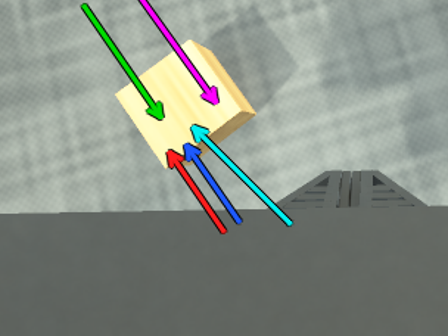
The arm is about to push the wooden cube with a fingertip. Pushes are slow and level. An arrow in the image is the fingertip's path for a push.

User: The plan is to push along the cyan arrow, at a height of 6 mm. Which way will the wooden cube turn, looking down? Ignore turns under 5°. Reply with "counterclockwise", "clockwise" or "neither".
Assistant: clockwise
